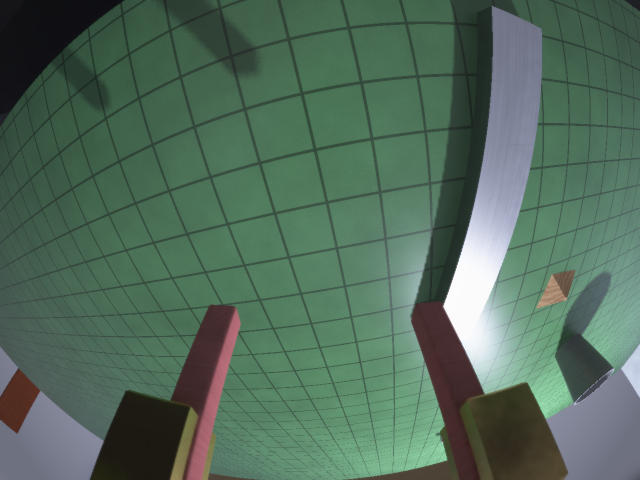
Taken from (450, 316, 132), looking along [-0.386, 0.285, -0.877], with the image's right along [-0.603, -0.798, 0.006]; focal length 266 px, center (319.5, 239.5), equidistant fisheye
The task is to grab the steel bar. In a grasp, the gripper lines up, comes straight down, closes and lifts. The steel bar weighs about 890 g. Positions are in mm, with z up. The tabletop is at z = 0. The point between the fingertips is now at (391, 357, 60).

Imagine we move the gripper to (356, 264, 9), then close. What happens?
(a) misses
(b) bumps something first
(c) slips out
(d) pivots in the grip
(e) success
e

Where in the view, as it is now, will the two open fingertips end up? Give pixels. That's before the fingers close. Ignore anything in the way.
(441, 200) and (530, 205)
